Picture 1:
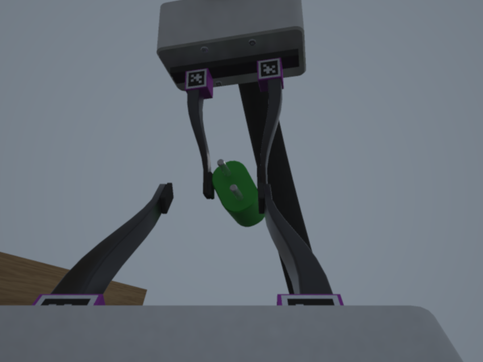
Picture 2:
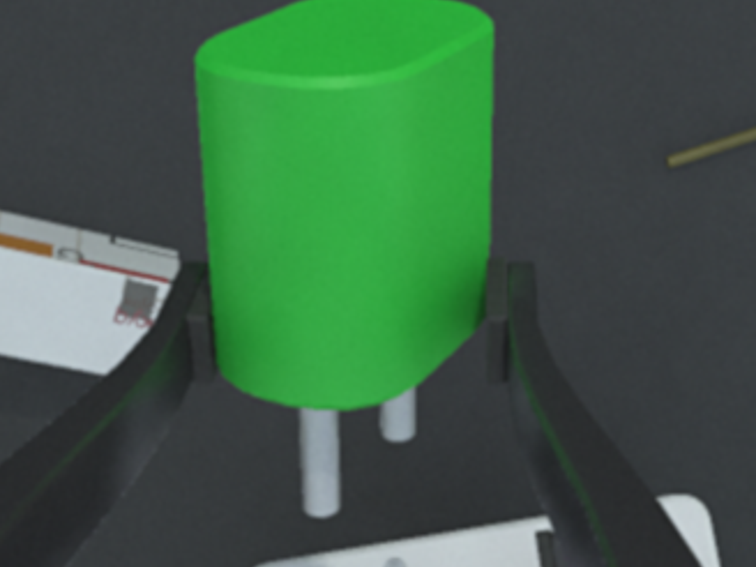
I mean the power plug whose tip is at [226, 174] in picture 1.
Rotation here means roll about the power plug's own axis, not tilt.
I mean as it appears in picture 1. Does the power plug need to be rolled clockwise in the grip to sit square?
Yes
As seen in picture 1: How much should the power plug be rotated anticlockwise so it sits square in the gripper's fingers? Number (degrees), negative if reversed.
-24.7
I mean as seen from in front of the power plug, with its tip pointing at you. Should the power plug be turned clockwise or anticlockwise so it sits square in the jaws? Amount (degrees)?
24.7° clockwise
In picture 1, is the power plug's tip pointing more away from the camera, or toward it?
Toward
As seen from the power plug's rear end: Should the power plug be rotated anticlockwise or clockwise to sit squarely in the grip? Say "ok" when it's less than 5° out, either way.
Anticlockwise
